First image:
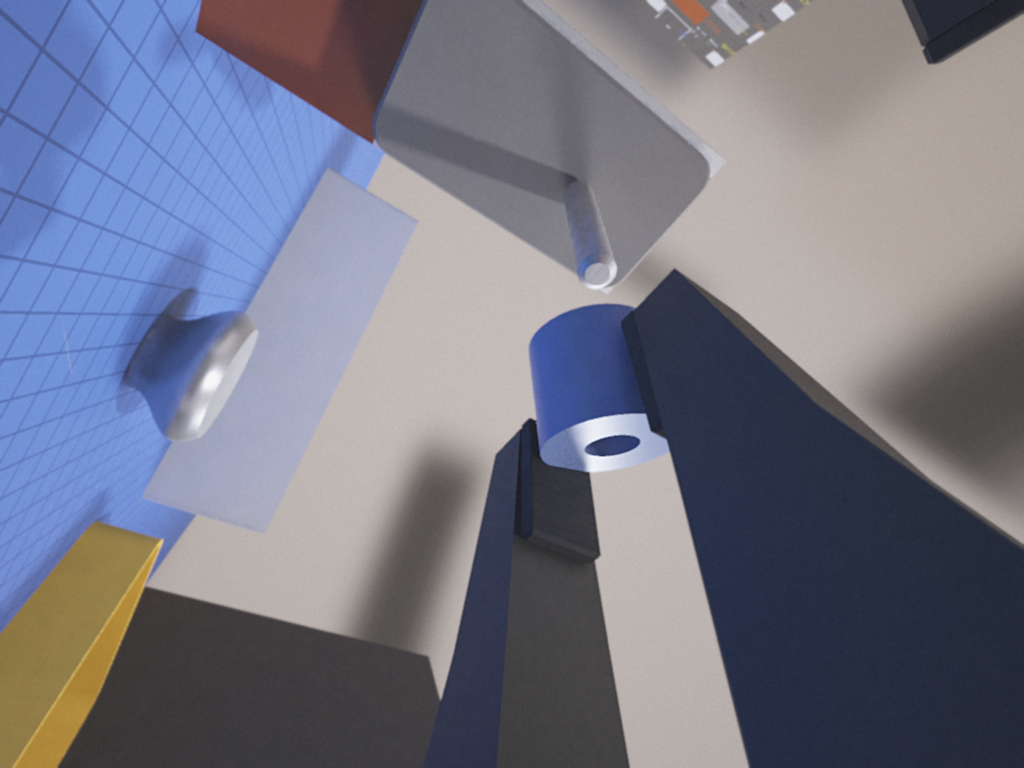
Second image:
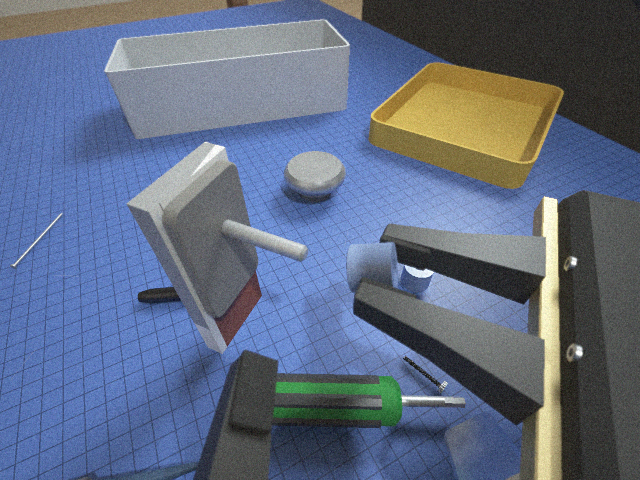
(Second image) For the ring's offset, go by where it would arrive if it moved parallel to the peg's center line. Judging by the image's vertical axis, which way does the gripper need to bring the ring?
Down
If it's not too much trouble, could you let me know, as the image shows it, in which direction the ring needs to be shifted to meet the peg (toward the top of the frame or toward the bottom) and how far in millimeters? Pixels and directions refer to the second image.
Toward the bottom of the frame, 0.8 mm
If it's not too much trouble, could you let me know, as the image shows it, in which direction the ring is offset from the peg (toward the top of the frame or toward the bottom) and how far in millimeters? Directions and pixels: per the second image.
Toward the top of the frame, 0.8 mm
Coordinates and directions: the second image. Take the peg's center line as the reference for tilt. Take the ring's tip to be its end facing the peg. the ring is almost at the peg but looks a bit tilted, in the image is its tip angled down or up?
its tip is angled down.
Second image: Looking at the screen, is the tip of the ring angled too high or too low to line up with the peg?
Too low
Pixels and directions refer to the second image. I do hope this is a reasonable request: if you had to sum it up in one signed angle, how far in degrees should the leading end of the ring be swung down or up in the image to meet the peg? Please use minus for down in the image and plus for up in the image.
+20°
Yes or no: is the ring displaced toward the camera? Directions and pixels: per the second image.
No
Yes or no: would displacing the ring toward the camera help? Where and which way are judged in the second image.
Yes
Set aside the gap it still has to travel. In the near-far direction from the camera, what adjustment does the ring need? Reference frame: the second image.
Move it nearer the camera.
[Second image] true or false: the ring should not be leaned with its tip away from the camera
true
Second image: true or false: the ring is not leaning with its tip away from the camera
false
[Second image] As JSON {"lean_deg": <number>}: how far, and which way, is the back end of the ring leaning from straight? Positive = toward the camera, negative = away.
{"lean_deg": 5}
